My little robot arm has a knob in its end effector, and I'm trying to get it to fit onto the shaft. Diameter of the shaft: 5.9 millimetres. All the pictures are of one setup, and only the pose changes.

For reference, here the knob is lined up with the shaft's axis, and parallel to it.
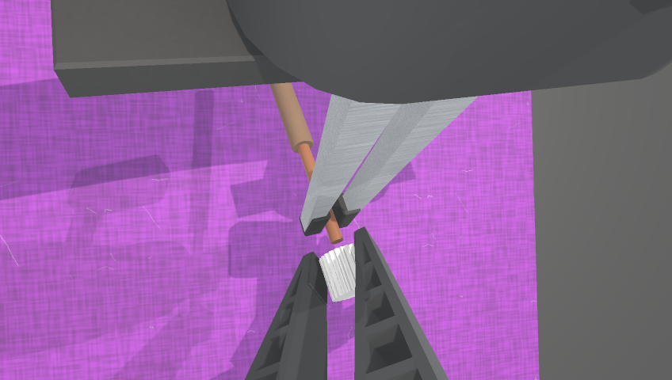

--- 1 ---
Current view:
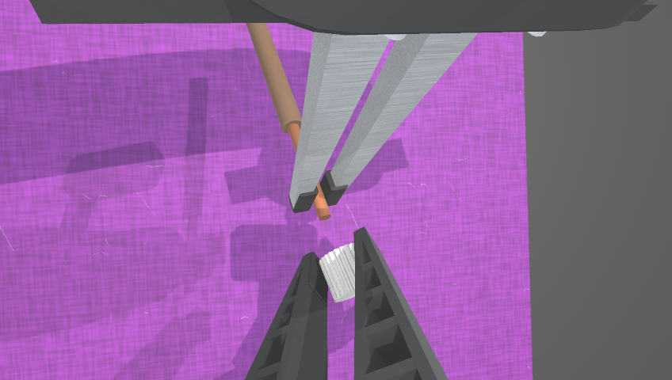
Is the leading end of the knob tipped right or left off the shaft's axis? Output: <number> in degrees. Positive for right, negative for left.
-4
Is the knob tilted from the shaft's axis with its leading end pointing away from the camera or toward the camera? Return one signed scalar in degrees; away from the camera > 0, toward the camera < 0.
0
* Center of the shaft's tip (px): (325, 217)
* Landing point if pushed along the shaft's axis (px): (328, 218)
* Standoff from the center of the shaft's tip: 17.3 mm
